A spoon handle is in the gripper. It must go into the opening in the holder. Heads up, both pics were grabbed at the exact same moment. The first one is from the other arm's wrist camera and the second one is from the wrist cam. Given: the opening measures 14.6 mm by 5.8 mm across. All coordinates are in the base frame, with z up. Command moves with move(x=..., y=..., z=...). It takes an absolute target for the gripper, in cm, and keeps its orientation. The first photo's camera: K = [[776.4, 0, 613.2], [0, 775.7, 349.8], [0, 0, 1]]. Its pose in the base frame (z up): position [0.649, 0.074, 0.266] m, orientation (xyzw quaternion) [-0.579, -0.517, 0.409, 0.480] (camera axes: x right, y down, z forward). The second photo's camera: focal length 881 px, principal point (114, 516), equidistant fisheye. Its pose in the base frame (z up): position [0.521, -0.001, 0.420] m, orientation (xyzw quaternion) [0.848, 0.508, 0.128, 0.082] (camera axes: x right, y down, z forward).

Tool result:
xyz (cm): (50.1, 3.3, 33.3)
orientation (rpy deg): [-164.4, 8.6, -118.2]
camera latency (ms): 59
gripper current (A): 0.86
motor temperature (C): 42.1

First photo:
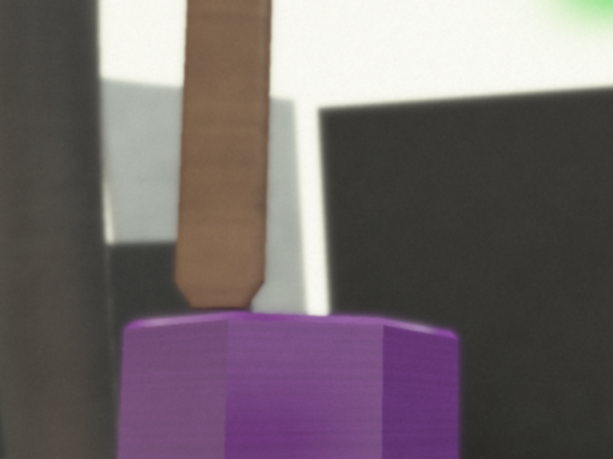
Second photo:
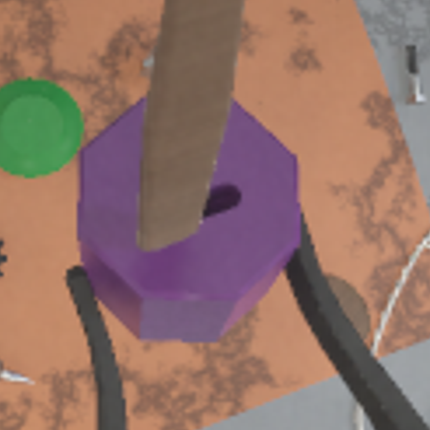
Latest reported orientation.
[-164.4, 8.6, -118.2]

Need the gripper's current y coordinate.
3.3
